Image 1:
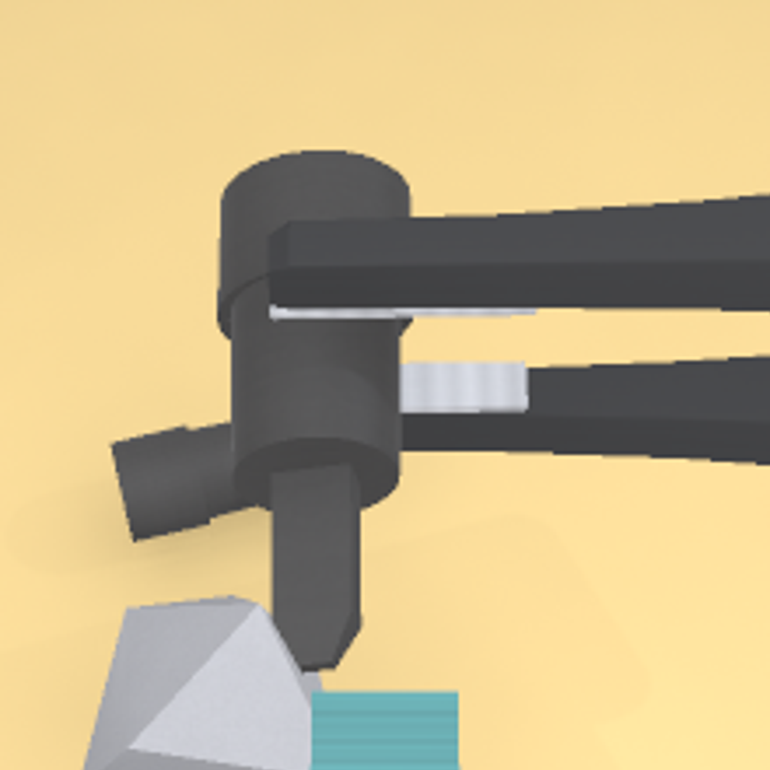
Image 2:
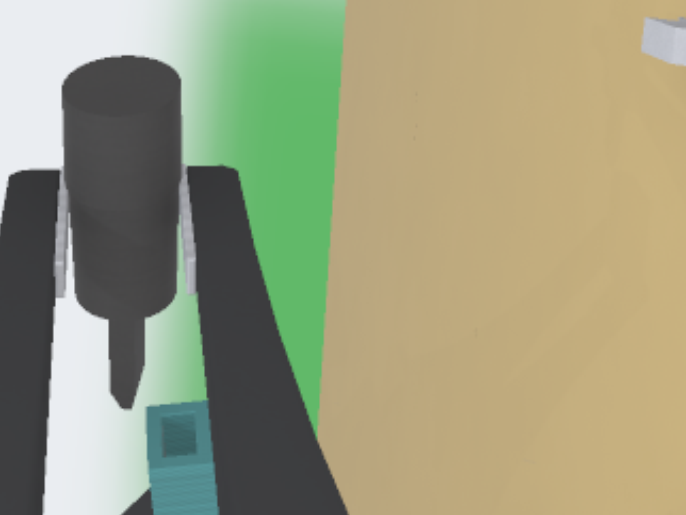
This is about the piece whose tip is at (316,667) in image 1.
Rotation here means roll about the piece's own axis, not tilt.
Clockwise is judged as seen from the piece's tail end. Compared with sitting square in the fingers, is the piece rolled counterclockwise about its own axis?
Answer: No
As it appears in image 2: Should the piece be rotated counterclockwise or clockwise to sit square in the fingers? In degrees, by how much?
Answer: 12° counterclockwise
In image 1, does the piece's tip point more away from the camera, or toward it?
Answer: Toward
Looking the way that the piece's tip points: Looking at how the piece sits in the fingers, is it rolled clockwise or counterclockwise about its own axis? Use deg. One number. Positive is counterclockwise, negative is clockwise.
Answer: -12
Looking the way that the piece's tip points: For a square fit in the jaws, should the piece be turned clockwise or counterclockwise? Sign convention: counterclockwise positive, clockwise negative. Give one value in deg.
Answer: 12
